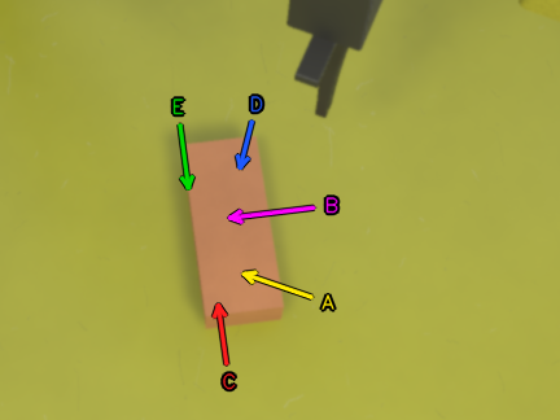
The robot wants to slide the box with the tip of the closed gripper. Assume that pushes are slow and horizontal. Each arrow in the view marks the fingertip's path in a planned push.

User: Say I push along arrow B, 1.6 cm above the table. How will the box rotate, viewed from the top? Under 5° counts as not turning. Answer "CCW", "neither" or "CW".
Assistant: CCW
